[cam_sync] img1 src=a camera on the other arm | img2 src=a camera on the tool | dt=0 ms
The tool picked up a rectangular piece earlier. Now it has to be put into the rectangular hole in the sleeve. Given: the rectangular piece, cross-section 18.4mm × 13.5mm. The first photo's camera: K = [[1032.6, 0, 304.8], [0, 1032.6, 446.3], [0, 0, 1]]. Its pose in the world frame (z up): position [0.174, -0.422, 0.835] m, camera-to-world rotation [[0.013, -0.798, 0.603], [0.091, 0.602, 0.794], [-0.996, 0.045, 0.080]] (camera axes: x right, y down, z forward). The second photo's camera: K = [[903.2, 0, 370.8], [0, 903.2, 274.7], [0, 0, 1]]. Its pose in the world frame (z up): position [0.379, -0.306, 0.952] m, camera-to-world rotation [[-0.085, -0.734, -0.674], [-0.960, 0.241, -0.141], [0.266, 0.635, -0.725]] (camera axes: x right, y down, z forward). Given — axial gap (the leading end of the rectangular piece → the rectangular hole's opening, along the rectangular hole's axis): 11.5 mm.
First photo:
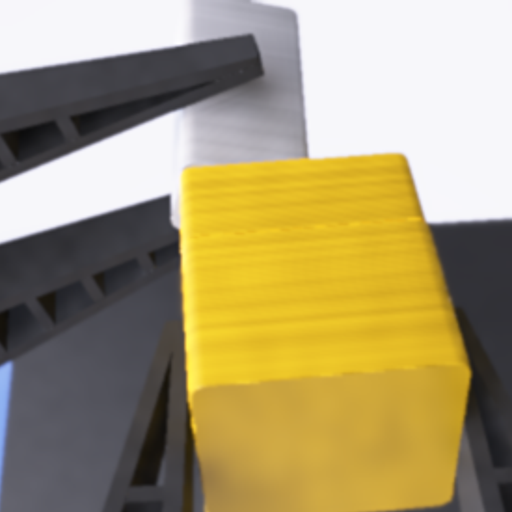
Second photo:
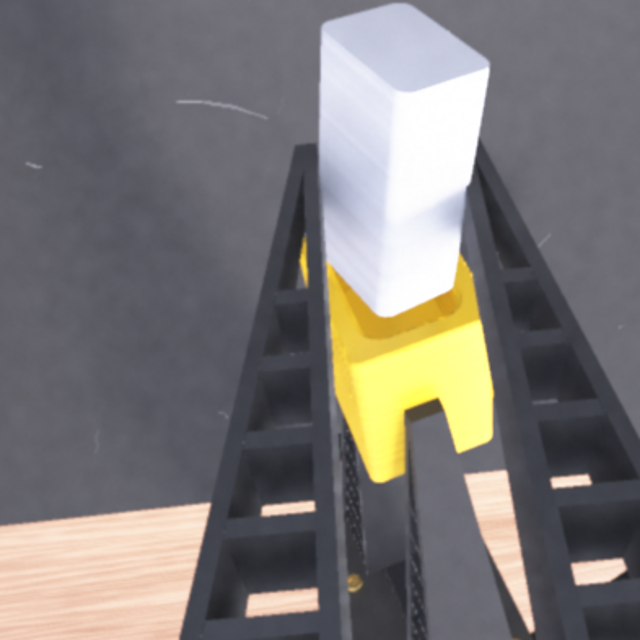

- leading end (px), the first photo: [240, 204]
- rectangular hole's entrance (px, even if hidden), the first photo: [296, 235]
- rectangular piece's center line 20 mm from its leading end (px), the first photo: [237, 105]
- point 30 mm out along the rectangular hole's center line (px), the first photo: [276, 111]
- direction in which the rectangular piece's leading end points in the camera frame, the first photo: [0.06, 0.87, -0.50]
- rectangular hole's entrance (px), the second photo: [390, 275]
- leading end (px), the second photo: [383, 264]
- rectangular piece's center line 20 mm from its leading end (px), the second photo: [394, 153]
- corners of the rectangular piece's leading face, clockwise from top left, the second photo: [311, 243], [385, 214], [458, 285], [381, 320]
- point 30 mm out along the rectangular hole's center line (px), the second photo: [374, 135]
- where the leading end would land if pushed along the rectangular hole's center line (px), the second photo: [389, 311]
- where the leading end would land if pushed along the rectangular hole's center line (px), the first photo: [246, 256]
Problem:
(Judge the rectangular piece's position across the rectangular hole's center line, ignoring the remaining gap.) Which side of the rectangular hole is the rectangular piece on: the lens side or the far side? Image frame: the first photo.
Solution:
the far side
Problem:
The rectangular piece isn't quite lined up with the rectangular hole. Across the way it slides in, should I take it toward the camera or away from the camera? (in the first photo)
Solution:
toward
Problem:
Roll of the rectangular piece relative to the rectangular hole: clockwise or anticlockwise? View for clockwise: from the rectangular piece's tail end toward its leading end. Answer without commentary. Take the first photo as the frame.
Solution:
anticlockwise
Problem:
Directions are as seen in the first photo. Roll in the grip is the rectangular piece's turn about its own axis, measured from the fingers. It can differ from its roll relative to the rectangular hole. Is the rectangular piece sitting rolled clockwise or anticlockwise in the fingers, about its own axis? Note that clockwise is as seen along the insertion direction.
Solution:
anticlockwise
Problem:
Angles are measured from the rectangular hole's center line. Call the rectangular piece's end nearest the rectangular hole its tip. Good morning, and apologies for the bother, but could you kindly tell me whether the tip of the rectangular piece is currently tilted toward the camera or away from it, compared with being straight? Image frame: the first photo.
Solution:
Away
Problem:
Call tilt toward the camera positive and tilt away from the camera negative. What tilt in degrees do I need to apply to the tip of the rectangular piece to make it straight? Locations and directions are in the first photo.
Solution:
+10°
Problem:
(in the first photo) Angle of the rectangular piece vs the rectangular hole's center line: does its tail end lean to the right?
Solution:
yes
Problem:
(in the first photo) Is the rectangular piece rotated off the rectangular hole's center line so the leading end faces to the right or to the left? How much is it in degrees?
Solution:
left, 4°
